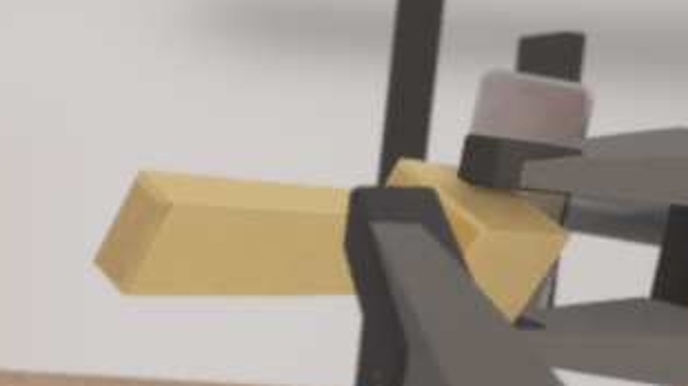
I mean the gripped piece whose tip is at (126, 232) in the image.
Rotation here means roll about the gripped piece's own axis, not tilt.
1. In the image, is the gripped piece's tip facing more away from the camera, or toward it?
Toward
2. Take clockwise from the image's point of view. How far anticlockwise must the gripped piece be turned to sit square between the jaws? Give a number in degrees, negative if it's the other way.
22.4
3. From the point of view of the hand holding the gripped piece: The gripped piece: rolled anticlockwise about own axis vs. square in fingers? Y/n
Yes
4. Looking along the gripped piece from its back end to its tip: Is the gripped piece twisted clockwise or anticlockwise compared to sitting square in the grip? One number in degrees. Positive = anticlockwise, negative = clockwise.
22.4
